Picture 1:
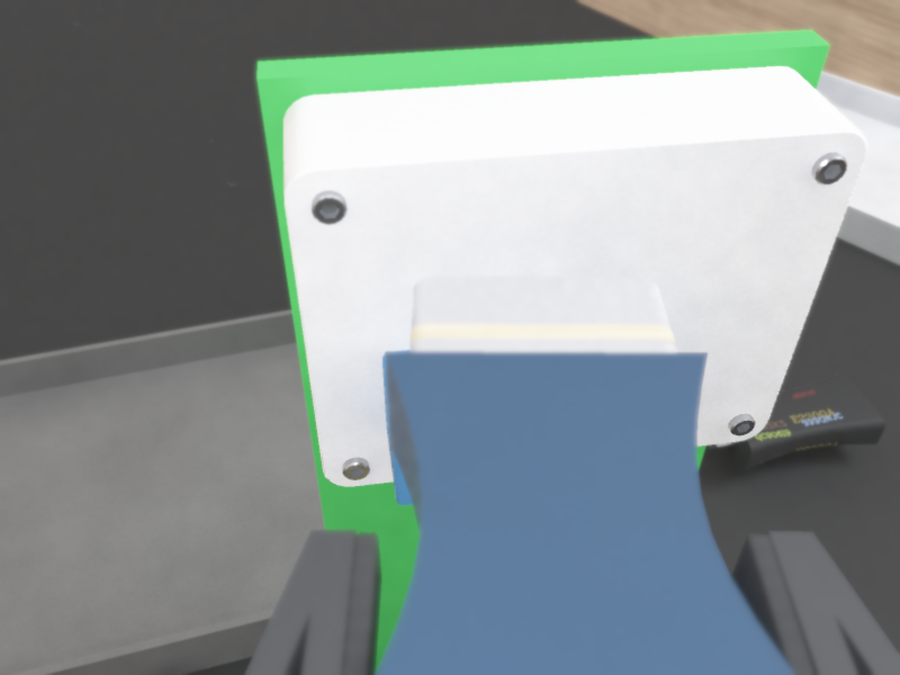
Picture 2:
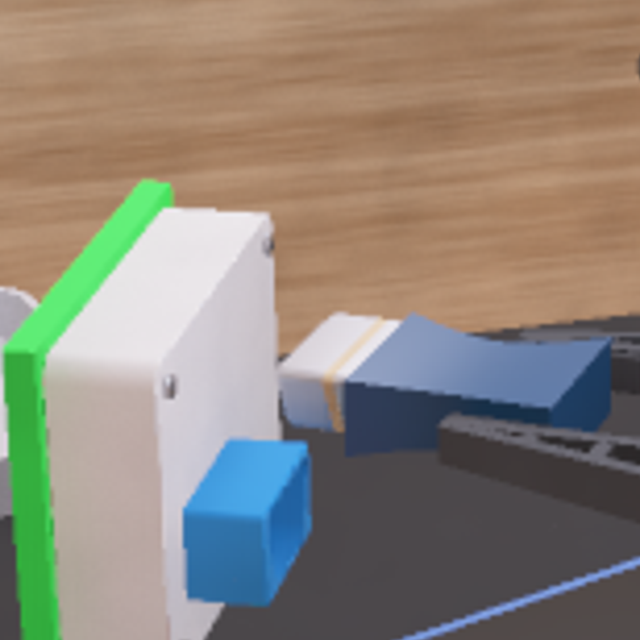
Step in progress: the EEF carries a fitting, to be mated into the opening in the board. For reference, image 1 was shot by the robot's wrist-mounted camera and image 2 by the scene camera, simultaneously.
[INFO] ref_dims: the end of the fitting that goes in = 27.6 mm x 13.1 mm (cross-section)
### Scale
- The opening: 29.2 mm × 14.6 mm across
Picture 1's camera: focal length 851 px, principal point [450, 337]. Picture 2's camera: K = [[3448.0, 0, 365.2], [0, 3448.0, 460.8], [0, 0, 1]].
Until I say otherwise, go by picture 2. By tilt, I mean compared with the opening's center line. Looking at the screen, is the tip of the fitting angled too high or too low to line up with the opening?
Too high
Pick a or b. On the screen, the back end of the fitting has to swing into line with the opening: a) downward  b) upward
b
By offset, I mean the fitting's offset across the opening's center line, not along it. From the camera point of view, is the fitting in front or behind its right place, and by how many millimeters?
In front, 12 mm
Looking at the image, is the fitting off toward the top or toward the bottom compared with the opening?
It's off toward the top of the image.
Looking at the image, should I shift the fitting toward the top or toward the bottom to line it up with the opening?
Shift it toward the bottom of the image.
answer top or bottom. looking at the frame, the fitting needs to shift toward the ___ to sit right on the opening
bottom
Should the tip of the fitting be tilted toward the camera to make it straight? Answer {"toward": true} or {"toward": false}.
{"toward": true}
